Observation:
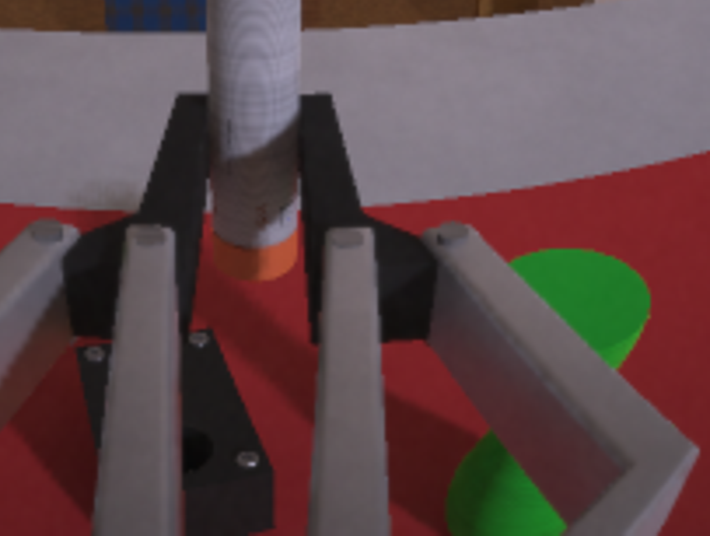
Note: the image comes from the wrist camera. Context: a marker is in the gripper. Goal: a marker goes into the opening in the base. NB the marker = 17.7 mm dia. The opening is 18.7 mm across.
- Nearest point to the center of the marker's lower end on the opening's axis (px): (153, 249)
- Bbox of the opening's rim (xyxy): [140, 423, 211, 473]
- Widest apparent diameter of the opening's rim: 71 px
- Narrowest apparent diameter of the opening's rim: 49 px
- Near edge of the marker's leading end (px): (258, 281)
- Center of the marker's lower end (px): (254, 259)
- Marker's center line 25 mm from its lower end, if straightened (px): (252, 168)
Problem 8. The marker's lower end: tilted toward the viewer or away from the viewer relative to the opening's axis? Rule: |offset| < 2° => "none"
none
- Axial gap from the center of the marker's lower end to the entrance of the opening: 76.6 mm
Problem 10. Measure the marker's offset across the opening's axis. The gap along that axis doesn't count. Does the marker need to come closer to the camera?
No.
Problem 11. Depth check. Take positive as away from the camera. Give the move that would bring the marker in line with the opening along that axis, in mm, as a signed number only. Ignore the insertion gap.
+4.8
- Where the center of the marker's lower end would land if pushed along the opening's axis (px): (260, 456)
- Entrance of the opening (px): (176, 447)
